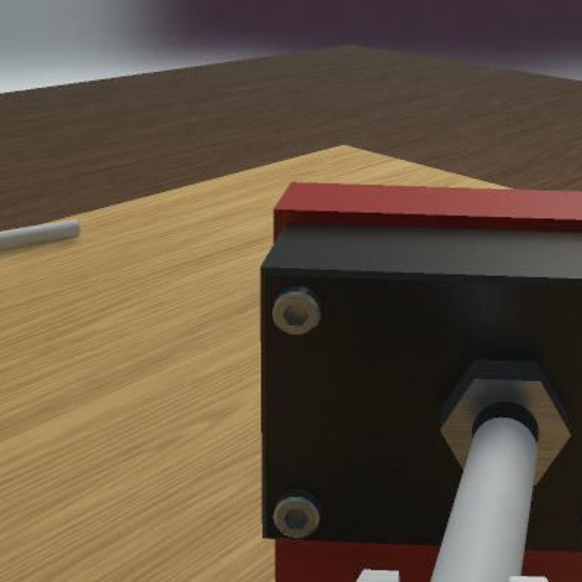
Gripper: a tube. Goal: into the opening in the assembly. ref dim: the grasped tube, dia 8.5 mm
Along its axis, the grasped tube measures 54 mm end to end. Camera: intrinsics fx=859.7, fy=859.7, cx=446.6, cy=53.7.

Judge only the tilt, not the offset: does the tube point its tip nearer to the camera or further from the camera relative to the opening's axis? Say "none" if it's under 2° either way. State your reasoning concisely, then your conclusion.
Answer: If it were straight, the tube would be seen about 34° from end-on
It's seen about 27° from end-on
Its tail end leans 34 - 27 = 7° nearer to the camera, so its tip points further from the camera
Answer: Further
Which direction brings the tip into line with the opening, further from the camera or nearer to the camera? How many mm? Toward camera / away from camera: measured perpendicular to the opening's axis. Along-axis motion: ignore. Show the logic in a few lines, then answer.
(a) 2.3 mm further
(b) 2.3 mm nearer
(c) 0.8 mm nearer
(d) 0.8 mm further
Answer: Tip at (504, 449), opening at (505, 432)
Gap along the axis ≈ 4.9 mm
Pushed straight in, it lands at (503, 427)
Its miss has a component of 5.2 px nearer to the camera
Scale that way ≈ 6.83 px/mm
Offset = 5.2 / 6.83 = 0.8 mm
Answer: d
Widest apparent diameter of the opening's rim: 67 px
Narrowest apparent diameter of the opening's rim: 61 px
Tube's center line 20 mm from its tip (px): (484, 541)
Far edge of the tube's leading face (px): (506, 482)
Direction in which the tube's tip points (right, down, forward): [0.17, -0.03, 0.98]
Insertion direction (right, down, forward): [0.02, -0.16, 0.99]
